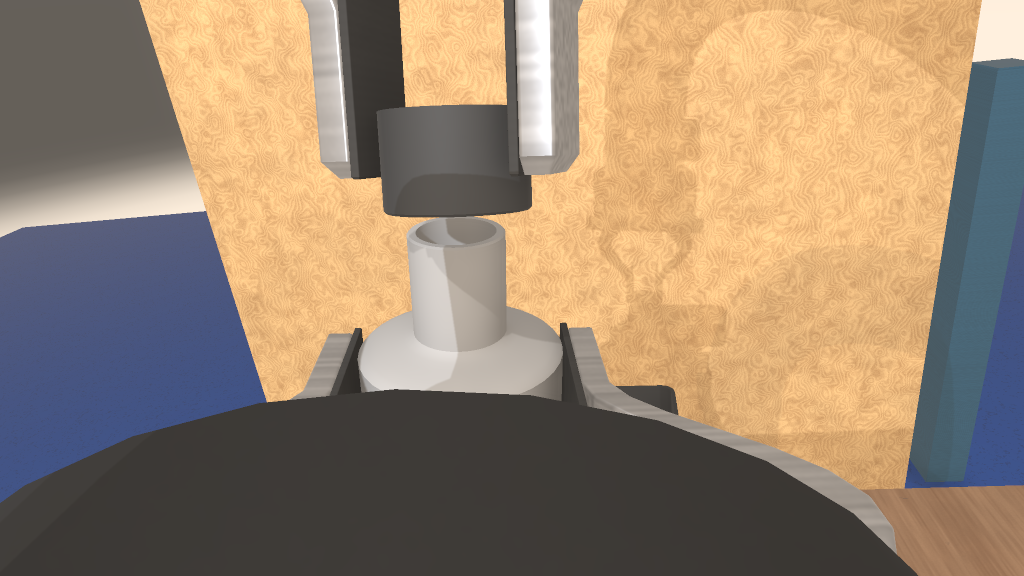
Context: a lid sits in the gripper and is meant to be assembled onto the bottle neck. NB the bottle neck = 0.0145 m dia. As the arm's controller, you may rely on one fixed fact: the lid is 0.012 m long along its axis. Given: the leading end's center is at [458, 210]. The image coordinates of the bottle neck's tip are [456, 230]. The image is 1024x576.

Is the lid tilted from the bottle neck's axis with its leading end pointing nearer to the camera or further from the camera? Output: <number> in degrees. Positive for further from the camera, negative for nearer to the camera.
-13

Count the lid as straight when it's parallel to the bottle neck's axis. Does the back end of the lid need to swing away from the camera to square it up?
No

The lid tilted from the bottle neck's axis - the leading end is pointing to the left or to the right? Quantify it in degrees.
0°

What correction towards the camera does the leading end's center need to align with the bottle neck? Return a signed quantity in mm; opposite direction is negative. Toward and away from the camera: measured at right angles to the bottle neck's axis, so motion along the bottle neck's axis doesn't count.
-15.3

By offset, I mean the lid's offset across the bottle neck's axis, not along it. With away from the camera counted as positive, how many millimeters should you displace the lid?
15.3 mm

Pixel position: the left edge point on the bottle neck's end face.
[406, 232]

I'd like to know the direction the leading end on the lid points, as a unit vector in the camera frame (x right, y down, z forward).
[0.03, 0.98, 0.20]

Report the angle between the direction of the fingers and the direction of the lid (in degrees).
0°

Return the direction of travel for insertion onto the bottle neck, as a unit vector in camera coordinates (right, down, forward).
[0.01, 0.91, 0.41]

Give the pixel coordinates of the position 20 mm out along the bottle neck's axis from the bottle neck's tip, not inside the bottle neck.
[450, 90]

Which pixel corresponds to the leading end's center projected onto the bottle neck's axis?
[453, 177]

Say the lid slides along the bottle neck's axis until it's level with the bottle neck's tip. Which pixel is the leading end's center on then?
[461, 270]
